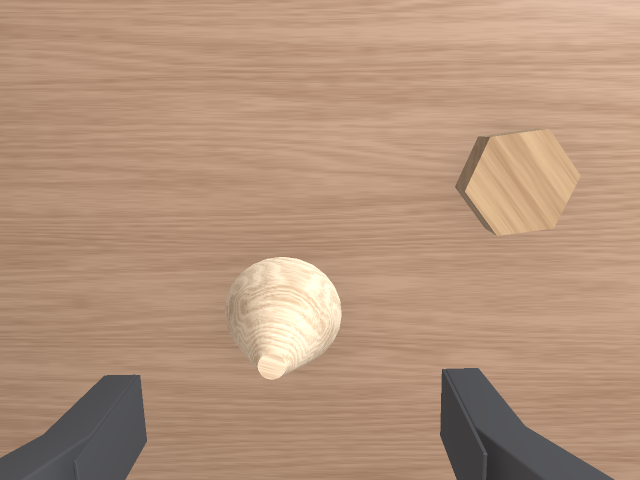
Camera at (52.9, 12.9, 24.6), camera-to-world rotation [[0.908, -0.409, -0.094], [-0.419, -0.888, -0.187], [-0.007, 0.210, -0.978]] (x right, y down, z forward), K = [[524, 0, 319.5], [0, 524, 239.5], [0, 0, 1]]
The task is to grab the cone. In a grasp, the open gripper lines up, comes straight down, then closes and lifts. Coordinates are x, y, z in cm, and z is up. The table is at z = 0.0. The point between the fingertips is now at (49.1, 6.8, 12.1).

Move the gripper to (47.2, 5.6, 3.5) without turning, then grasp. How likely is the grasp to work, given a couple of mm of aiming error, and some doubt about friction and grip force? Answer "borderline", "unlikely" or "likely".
likely
